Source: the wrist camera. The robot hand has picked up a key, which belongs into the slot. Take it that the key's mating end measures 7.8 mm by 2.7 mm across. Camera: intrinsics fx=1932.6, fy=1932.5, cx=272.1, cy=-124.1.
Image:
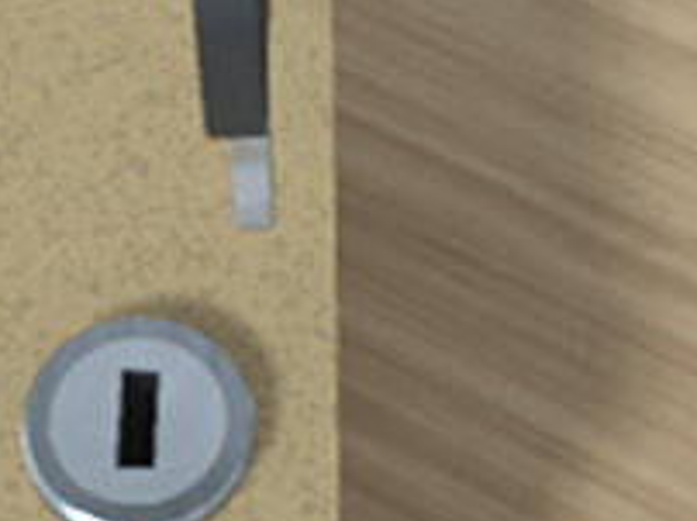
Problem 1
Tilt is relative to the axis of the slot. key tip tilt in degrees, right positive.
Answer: 4.1

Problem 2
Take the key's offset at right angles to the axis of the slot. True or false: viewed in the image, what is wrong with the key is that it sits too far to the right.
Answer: True

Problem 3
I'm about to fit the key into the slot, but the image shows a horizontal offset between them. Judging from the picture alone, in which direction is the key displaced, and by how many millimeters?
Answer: Right, 9.0 mm.

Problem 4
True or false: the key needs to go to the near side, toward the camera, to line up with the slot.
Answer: True

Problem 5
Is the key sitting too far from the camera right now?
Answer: Yes

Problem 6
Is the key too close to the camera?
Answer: No.
